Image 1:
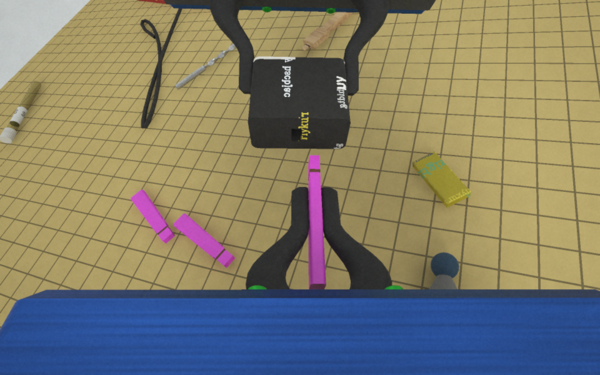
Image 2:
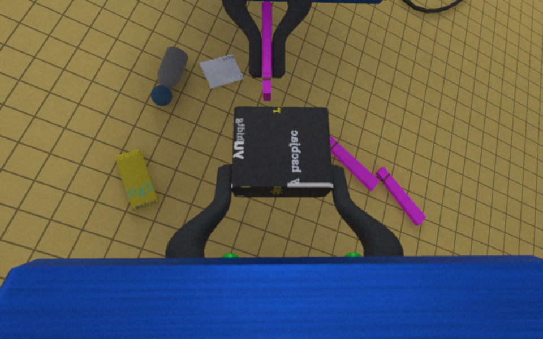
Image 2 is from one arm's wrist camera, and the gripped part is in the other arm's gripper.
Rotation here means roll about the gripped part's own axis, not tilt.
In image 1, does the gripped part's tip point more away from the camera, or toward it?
Away

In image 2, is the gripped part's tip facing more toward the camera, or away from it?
Toward

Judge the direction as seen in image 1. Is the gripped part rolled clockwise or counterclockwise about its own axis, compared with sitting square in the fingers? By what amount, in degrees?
2 degrees clockwise
